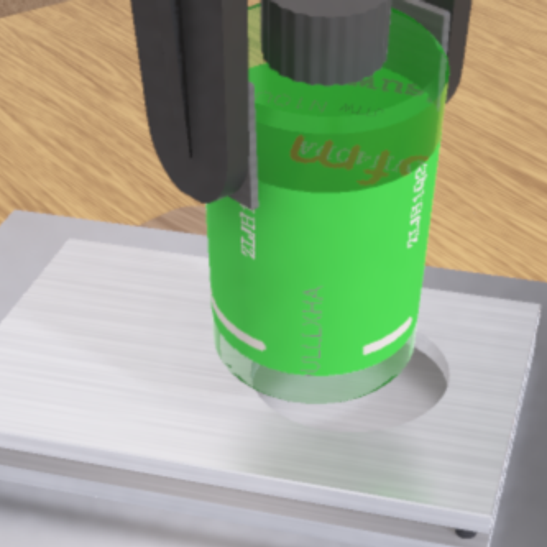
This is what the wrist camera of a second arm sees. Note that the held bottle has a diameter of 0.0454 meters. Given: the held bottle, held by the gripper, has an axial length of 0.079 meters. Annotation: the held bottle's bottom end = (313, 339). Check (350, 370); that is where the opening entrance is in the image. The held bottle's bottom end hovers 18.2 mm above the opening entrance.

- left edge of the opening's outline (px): (250, 369)
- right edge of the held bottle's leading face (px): (404, 342)
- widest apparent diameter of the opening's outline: 198 px
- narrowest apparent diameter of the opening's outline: 116 px
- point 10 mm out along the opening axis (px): (351, 335)
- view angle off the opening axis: 54.8°
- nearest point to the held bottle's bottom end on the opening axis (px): (351, 305)
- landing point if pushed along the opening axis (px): (313, 404)
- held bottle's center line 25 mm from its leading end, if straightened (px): (314, 238)

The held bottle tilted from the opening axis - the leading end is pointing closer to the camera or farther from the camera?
farther

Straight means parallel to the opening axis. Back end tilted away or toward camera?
toward

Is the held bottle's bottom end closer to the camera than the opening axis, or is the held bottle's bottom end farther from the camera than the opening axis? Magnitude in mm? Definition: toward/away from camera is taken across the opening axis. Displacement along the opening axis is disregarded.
14.0 mm closer

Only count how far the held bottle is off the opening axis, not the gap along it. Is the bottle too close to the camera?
Yes.

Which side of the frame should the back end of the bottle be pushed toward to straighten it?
Left

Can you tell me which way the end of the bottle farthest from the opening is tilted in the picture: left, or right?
Right
